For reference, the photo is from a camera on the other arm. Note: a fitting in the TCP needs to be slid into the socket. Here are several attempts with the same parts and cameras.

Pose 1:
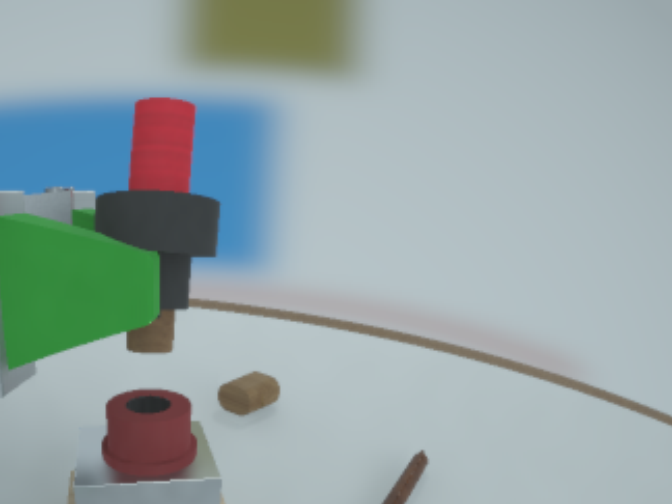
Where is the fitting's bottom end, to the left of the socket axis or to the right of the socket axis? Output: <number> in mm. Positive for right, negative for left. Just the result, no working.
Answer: 0.5
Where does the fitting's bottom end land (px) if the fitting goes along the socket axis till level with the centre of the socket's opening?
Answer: (150, 415)

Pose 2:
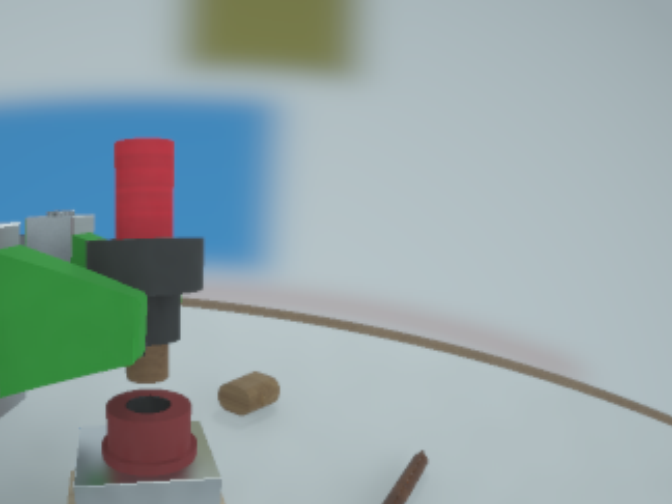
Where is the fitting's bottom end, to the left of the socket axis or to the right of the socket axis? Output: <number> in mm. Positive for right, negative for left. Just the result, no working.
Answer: -0.1
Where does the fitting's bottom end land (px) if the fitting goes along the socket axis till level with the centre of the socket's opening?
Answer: (148, 404)

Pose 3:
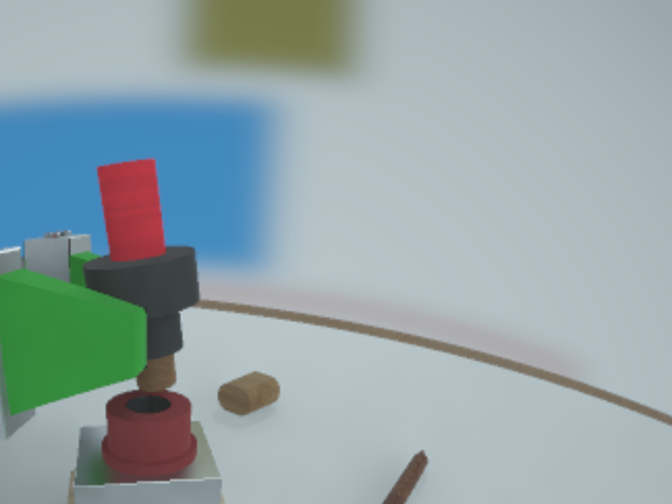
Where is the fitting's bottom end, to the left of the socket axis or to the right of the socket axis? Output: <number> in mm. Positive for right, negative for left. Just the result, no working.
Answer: 2.6
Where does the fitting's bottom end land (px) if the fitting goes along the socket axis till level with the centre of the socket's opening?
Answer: (157, 393)

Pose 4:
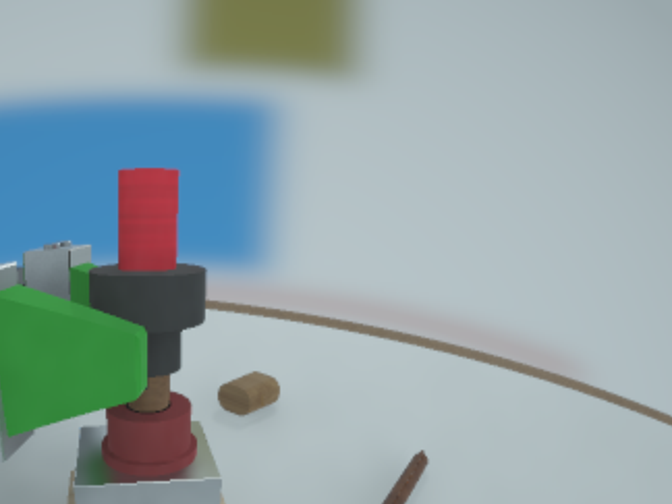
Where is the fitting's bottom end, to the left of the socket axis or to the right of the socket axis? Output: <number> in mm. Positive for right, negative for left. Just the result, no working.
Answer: 0.0
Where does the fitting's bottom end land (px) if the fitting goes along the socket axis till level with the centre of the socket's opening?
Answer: (148, 404)

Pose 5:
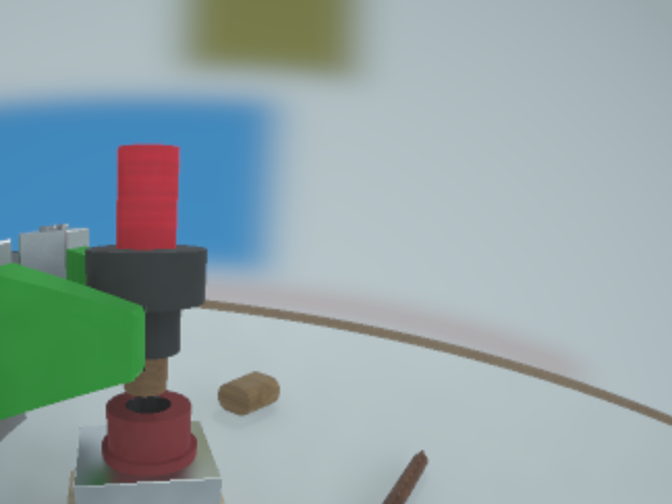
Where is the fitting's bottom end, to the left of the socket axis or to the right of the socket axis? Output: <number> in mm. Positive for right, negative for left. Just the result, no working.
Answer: -0.8
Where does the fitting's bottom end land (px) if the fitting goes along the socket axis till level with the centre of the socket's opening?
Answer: (145, 408)

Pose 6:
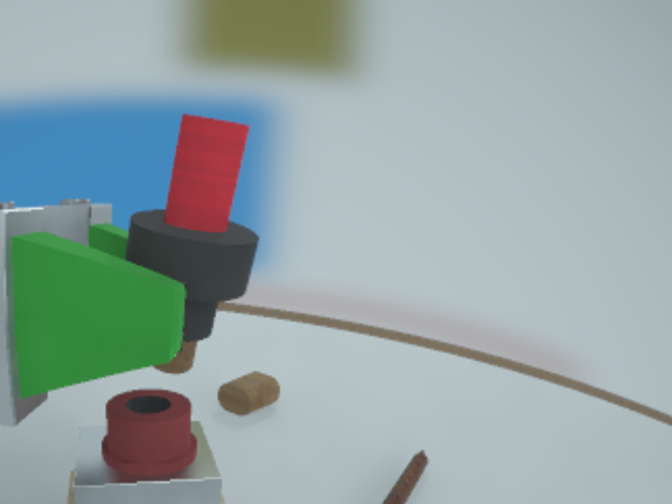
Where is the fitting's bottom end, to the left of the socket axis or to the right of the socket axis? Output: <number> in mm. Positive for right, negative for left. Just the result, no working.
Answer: 6.3
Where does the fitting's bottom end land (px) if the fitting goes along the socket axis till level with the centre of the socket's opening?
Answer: (170, 407)

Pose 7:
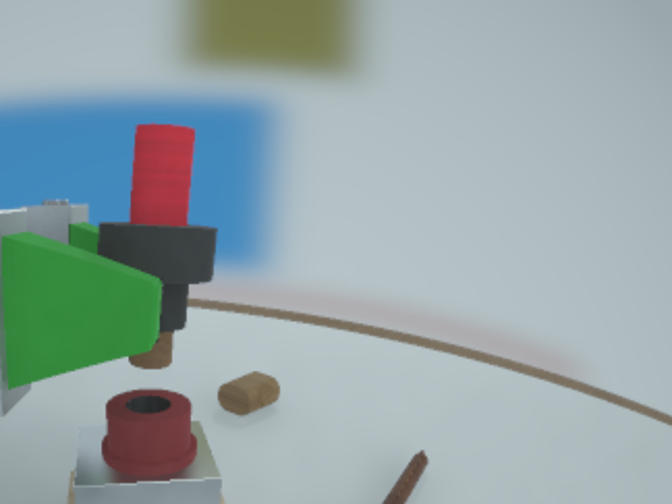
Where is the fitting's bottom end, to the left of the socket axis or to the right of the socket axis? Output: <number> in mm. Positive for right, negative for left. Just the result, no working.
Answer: 0.6
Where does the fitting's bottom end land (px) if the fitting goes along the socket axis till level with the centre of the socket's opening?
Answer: (150, 401)
